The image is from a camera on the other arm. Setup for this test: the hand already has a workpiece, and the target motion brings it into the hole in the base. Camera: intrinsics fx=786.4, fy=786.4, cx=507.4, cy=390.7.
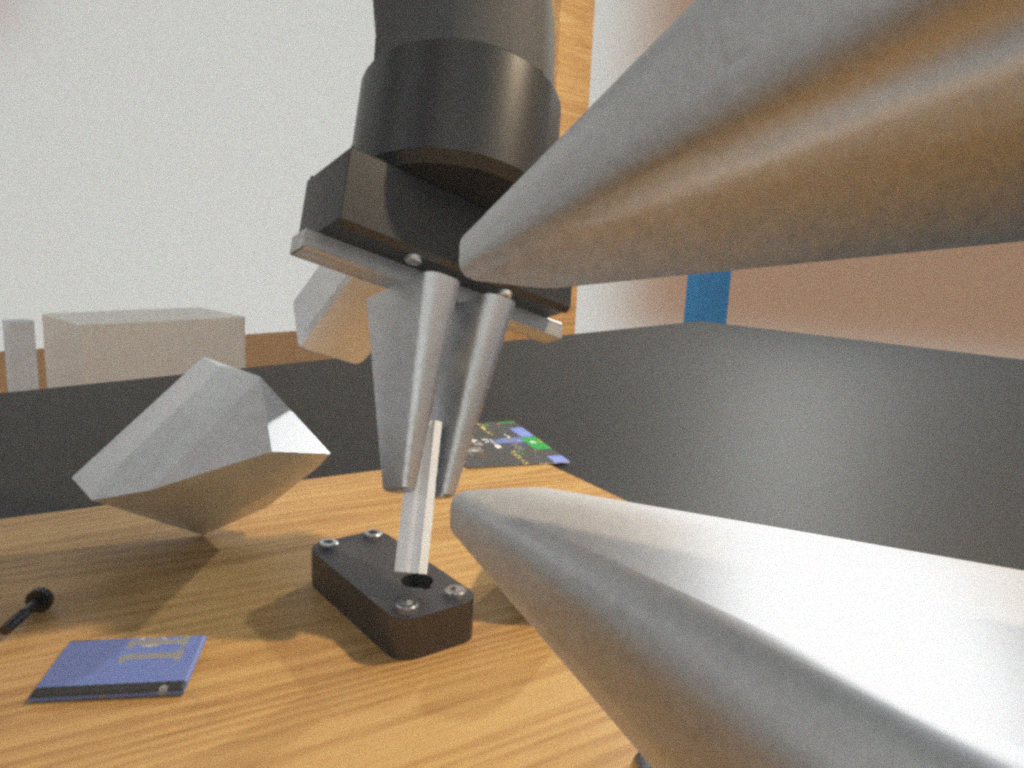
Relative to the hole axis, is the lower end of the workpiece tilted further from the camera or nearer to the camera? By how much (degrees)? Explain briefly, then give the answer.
If it were straight, the workpiece would be seen about 65° from end-on
It's seen about 91° from end-on
Its top leans 91 - 65 = 26° further from the camera, so its lower end points nearer to the camera
Answer: 26 deg nearer
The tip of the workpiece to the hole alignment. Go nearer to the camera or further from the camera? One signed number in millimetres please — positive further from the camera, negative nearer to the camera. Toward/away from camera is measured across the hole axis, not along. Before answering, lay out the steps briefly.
Lower end at (410, 572), hole at (417, 580)
Gap along the axis ≈ 5.7 mm
Pushed straight in, it lands at (410, 591)
Its miss has a component of 10.9 px nearer to the camera
Scale that way ≈ 1.53 px/mm
Offset = 10.9 / 1.53 = 7.1 mm
Answer: 7.1
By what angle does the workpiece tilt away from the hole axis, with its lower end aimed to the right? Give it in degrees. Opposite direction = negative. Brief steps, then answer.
Lower end at (410, 572)
30 mm back along its center line: (422, 467)
If it were straight, that would be at (412, 471)
The difference has a component of 9.4 px to the right
At about 3.55 px/mm, that's 9.4 / 3.55 = 2.6 mm
Its top leans asin(2.6 / 30) = 5° that way, so its lower end points to the left
Answer: -5
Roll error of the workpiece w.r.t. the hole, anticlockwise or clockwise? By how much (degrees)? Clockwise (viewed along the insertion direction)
1 deg anticlockwise
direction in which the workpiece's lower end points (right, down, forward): [-0.08, 0.97, -0.25]
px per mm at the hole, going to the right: 3.4
